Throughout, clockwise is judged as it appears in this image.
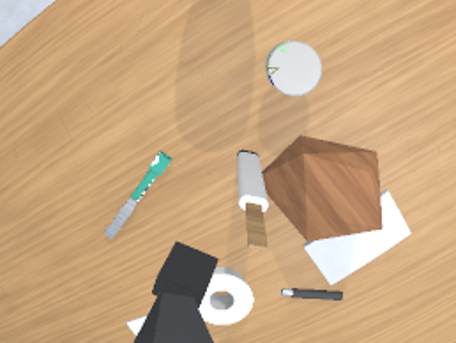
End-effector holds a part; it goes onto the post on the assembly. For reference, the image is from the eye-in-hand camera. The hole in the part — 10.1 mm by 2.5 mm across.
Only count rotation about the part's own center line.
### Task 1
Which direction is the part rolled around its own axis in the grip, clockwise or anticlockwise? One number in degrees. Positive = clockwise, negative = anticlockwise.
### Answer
7.8
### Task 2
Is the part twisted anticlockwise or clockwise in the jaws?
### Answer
clockwise
